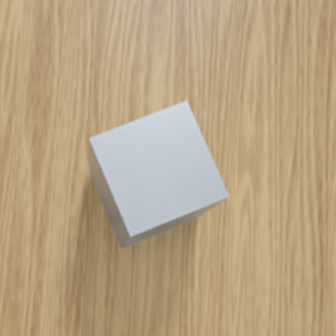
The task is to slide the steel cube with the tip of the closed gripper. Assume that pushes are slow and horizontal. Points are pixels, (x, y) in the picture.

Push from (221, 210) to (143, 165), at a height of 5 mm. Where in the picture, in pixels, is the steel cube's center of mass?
(150, 182)

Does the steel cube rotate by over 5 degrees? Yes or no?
Yes
